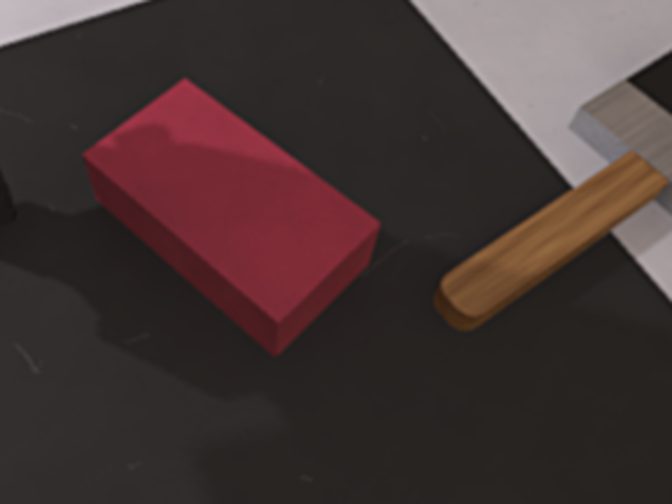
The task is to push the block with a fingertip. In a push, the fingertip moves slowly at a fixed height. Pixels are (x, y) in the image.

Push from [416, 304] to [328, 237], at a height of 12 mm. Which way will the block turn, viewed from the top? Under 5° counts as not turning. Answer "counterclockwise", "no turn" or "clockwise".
counterclockwise
